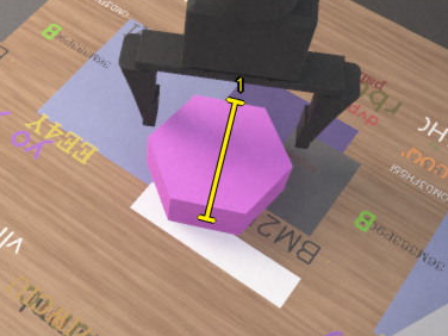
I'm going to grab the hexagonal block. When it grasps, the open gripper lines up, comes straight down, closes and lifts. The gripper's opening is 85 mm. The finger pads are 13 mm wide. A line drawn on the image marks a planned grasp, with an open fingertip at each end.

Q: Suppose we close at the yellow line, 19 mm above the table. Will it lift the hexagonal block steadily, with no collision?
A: Yes.
